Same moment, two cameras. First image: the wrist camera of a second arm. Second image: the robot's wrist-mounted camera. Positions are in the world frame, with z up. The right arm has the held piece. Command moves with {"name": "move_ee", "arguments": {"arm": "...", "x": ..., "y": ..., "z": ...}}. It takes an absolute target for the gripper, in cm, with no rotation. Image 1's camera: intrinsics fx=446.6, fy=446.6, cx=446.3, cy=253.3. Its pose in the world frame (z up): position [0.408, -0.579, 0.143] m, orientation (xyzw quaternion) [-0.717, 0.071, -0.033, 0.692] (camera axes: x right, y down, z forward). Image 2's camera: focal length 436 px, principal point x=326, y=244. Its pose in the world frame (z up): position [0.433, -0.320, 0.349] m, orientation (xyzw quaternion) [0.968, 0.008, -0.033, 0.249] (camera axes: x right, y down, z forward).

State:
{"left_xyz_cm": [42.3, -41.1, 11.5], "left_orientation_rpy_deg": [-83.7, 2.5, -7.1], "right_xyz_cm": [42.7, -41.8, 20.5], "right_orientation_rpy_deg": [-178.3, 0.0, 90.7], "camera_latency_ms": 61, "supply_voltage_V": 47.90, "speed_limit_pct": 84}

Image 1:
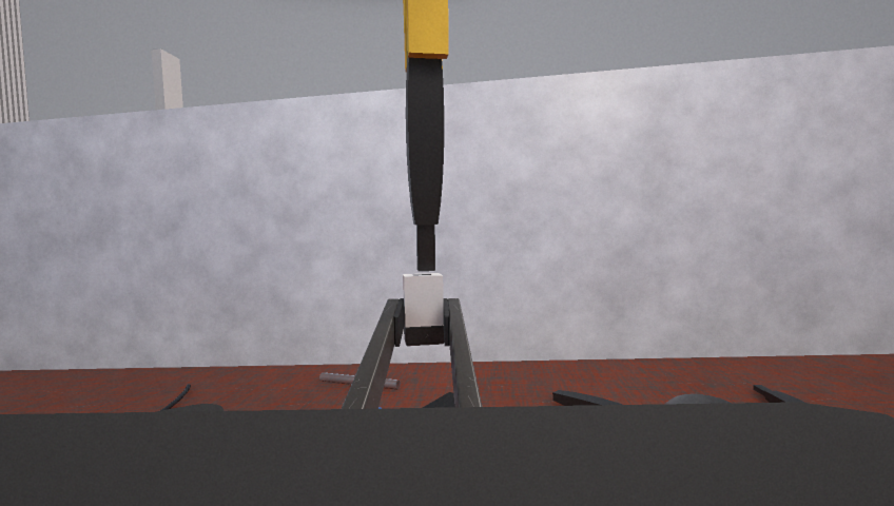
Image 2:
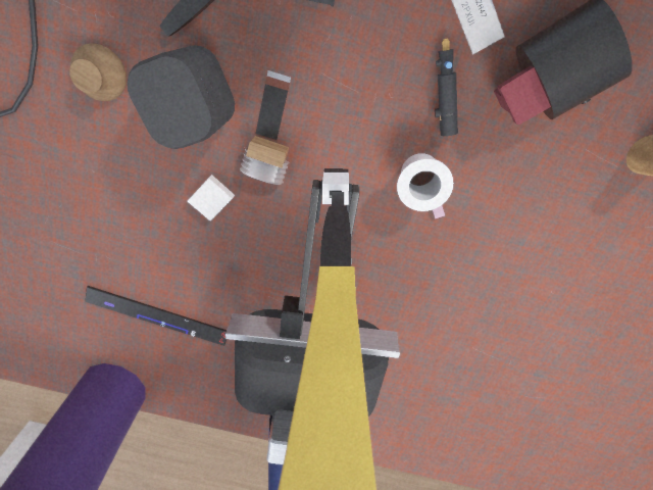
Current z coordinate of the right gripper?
20.5

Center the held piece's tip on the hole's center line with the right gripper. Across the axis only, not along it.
{"name": "move_ee", "arguments": {"arm": "right", "x": 42.5, "y": -41.8, "z": 20.5}}
